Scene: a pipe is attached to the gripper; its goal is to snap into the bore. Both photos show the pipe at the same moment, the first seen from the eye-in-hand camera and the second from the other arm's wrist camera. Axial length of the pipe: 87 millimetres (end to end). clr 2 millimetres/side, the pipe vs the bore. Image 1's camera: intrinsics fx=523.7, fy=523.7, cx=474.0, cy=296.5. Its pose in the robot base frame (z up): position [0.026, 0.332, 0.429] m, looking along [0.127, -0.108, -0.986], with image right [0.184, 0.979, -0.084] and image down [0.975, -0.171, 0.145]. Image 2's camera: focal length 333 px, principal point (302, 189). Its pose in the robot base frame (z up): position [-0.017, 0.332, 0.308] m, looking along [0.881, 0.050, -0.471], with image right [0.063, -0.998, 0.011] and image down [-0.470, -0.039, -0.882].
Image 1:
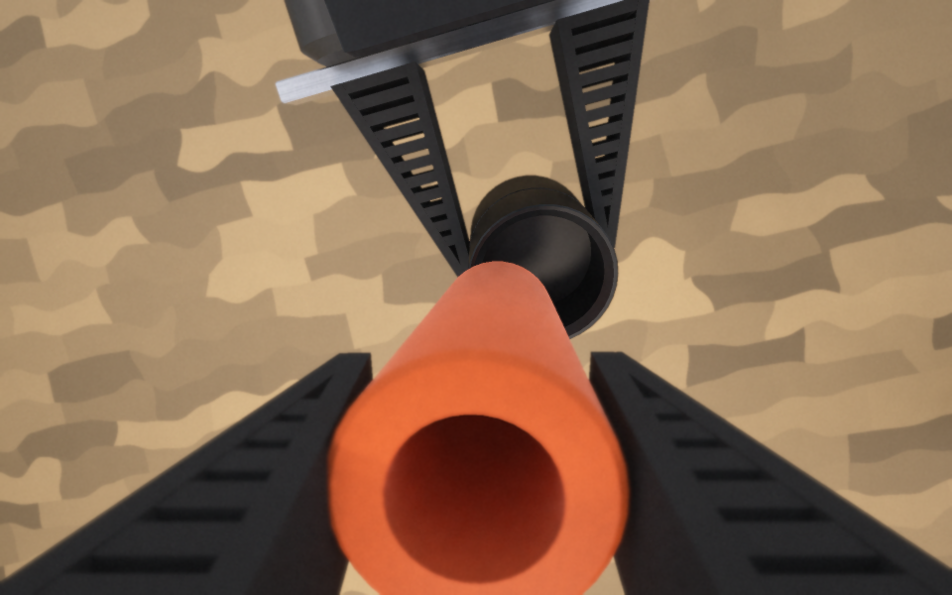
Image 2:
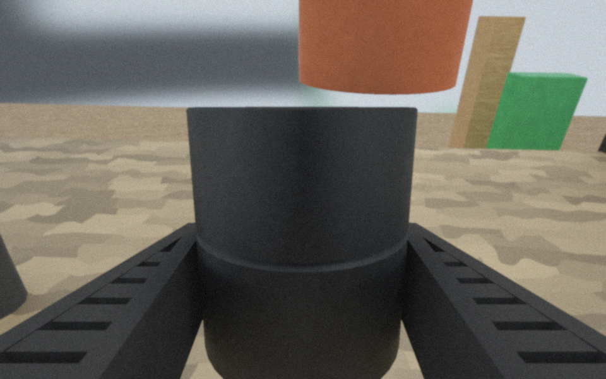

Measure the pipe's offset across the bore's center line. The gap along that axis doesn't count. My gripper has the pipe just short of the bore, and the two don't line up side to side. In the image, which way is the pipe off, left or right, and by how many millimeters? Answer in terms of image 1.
Left, 13 mm
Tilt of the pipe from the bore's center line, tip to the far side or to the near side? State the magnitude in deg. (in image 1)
Far side, 14°
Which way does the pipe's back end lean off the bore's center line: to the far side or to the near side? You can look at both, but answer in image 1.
Near side
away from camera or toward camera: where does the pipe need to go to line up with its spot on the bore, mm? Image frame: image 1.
toward camera, 6 mm
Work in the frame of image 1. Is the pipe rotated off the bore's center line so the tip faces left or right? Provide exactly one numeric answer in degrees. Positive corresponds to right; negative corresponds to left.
+1
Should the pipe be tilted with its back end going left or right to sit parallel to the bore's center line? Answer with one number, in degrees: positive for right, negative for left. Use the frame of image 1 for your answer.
+1
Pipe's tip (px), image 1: (497, 316)
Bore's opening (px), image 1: (543, 279)
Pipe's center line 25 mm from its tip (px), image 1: (494, 340)
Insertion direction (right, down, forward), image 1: [0.01, -0.38, 0.93]
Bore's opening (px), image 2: (302, 107)
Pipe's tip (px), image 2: (374, 79)
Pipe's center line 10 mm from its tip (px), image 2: (380, 20)
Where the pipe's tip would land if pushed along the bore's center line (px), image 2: (373, 107)
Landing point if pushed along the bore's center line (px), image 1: (496, 308)
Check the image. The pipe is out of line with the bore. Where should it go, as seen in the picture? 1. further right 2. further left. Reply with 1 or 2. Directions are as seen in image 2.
2
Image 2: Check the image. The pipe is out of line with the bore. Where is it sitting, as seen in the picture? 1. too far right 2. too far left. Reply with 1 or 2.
1
